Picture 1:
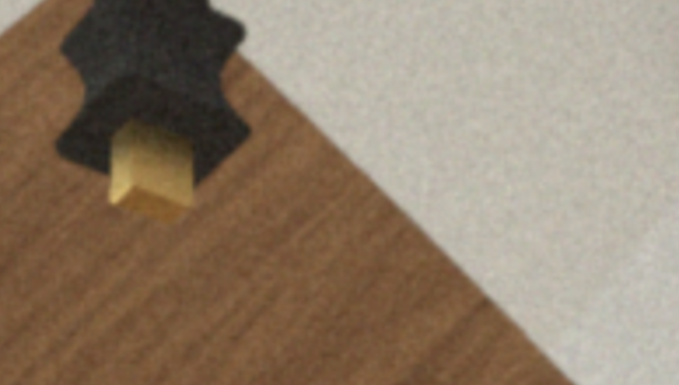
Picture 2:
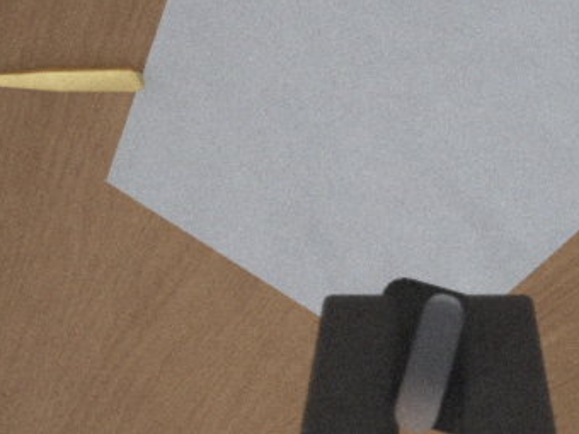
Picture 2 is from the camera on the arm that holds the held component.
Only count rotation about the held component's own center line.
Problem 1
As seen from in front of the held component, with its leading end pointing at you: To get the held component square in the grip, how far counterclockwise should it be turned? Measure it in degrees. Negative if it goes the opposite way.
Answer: -16
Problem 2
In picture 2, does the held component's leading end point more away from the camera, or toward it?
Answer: away
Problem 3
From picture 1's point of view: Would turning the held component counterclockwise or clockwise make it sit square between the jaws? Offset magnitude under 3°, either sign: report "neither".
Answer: clockwise
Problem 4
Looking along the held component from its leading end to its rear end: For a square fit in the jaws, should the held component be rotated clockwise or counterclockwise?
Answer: clockwise
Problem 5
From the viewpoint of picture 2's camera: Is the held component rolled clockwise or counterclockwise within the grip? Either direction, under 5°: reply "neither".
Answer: clockwise
